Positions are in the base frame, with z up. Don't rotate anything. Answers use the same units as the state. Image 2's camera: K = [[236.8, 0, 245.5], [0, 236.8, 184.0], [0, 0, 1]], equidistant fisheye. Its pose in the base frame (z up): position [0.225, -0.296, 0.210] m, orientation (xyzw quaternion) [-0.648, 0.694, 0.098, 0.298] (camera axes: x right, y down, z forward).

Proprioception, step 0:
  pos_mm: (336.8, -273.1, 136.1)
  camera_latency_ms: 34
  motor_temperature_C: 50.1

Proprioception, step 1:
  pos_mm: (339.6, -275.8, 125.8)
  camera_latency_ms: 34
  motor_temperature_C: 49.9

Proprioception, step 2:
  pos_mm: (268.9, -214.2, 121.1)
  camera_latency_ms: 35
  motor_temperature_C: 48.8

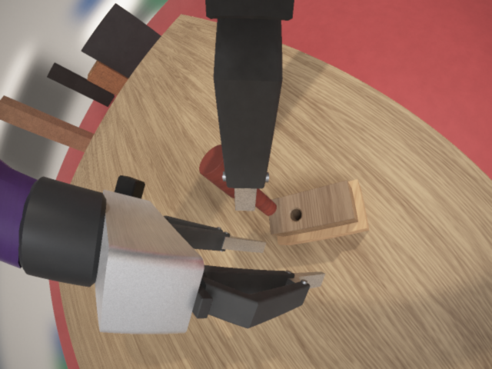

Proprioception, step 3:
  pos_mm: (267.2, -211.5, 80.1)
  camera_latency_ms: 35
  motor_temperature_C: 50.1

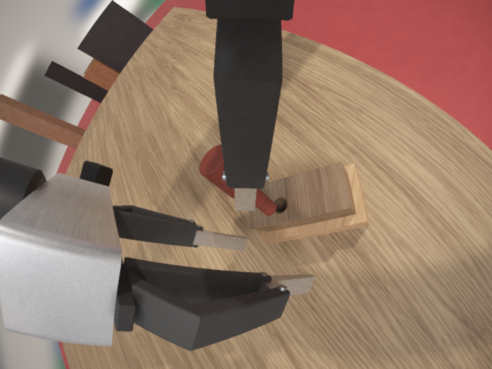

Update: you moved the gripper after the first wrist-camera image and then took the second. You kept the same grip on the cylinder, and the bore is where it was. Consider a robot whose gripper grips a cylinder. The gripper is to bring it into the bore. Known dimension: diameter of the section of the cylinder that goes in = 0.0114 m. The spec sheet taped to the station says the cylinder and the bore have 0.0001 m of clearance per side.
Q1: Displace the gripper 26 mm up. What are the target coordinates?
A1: (267.2, -211.5, 106.1)
